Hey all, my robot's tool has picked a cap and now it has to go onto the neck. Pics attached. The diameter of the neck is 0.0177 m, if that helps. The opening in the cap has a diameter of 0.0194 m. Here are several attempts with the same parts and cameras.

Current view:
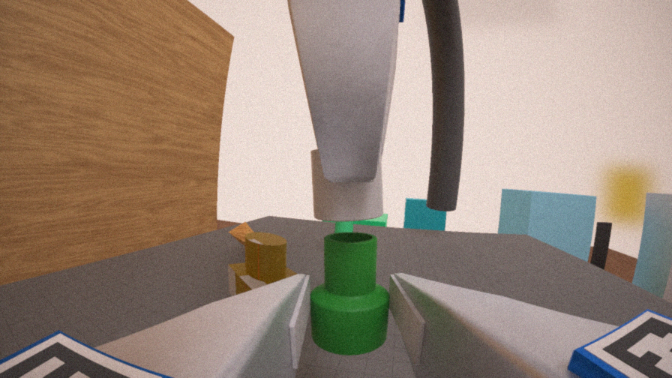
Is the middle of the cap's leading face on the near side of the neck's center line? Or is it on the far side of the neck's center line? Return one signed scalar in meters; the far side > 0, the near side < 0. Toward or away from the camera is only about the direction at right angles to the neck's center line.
-0.0033
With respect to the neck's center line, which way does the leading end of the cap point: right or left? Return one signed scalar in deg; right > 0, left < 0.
2.7
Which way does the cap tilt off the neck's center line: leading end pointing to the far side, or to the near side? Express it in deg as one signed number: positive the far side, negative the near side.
1.0
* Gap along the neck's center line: 0.0077 m

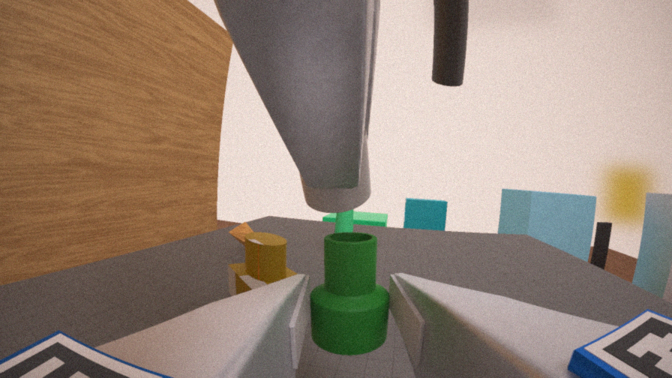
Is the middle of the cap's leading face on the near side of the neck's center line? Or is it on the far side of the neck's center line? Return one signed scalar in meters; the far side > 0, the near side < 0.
0.0009
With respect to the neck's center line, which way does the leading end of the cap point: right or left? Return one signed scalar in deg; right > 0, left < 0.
6.3
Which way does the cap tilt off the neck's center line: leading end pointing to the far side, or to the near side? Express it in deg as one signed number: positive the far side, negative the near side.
28.8
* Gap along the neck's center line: 0.0143 m

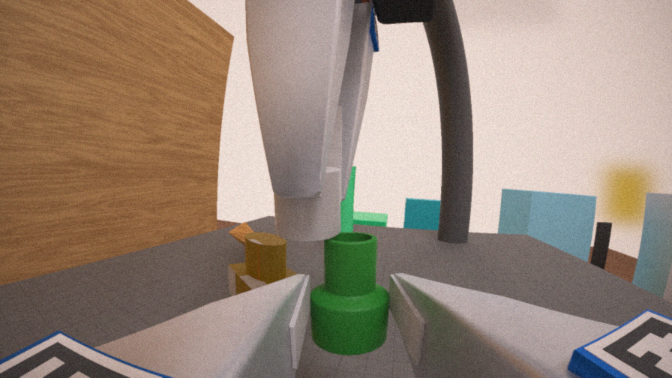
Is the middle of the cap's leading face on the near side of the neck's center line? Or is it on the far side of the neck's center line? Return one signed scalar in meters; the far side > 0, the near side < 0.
0.0027
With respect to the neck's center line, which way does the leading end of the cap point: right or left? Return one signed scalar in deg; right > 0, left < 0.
0.7
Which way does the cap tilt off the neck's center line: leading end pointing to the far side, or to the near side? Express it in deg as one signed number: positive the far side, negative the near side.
8.2
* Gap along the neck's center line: 0.0017 m

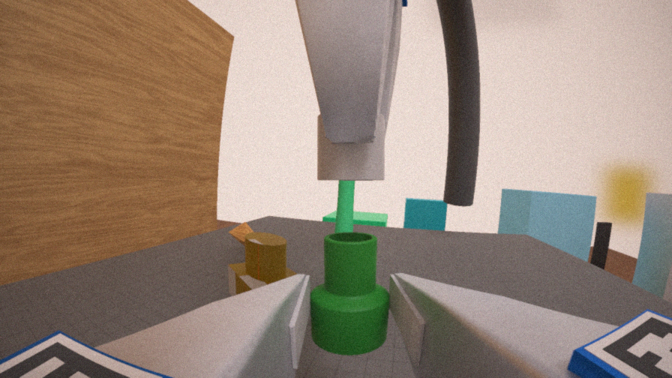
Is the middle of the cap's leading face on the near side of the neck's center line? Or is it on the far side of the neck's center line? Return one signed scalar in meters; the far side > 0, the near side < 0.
0.0000
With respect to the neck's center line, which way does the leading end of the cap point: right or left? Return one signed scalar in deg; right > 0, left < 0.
0.0
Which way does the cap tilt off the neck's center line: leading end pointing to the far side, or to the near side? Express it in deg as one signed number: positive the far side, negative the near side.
0.0
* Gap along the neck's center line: 0.0188 m
